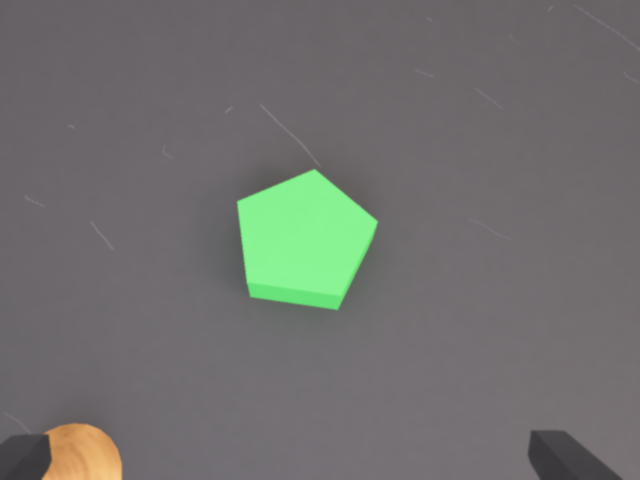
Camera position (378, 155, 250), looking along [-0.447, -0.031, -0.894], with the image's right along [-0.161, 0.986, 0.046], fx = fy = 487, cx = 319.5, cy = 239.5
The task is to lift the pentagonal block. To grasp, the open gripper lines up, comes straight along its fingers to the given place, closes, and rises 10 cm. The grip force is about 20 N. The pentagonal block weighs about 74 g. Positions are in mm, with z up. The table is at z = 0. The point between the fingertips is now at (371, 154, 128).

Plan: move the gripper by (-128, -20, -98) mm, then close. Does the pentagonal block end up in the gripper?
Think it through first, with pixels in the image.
Open fingertips: (196, 191) and (404, 194)
Their height above the table: 30 mm
Way in: clear.
Between the pads: nothing. They close 8 mm short of it.
Answer: No
